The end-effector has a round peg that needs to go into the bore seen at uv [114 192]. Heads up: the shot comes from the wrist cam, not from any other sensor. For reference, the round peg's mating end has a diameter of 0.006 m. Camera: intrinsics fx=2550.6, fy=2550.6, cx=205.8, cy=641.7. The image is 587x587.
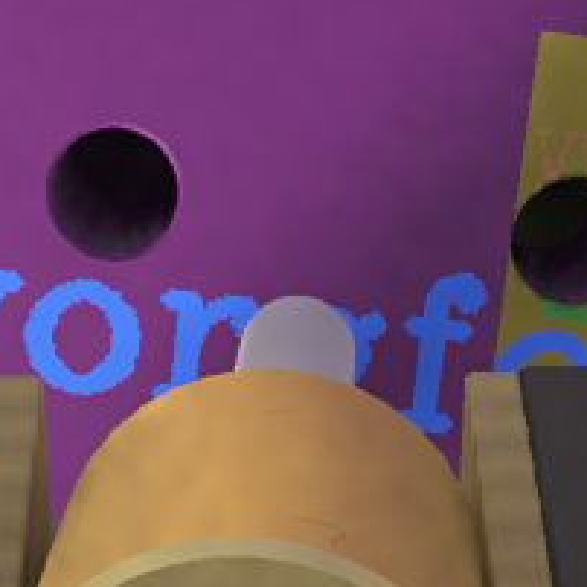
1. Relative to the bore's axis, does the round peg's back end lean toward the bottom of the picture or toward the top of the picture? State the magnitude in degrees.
5 degrees down

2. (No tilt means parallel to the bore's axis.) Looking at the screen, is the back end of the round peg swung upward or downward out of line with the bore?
downward

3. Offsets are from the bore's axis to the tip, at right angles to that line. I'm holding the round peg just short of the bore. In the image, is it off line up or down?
down

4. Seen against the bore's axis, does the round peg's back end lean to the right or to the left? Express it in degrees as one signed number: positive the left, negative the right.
2

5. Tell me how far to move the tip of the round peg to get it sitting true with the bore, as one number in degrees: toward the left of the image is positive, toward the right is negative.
2°
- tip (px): [297, 351]
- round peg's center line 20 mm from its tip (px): [281, 472]
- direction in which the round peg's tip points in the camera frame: [0.07, -0.38, 0.92]
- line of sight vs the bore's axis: 8 degrees

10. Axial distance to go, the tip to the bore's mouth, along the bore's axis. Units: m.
Unclear from nearly end-on: probably 0.000 to 0.016 m. A look from the side would settle it.
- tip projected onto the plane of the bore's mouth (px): [297, 313]
